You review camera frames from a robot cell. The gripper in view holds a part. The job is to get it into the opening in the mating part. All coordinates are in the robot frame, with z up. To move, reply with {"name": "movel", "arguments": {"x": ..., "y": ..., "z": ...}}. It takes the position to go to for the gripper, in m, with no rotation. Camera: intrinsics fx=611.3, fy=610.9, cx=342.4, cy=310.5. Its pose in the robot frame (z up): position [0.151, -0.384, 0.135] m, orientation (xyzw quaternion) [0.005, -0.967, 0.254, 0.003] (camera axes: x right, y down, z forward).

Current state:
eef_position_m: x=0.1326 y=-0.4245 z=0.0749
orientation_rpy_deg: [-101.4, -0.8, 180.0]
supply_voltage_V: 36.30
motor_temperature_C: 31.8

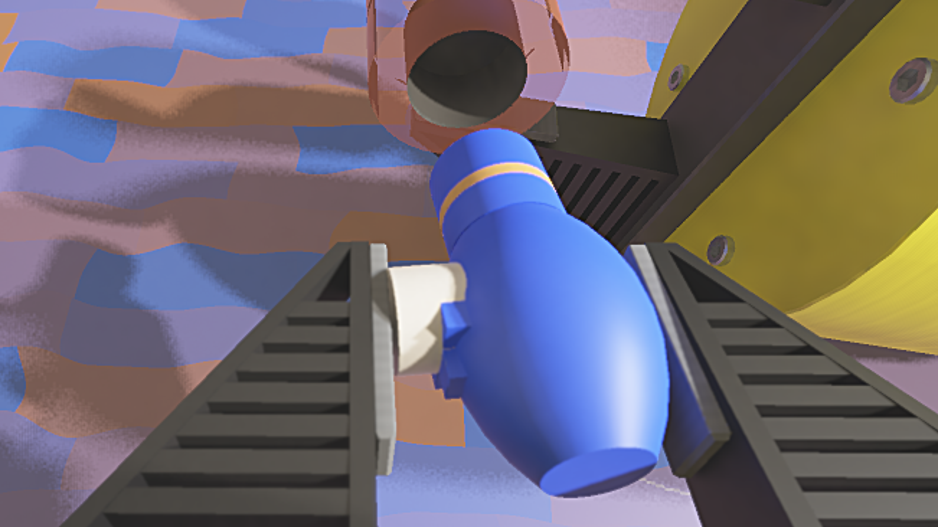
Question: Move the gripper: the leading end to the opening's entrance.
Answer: {"name": "movel", "arguments": {"x": 0.1343, "y": -0.4376, "z": 0.0789}}
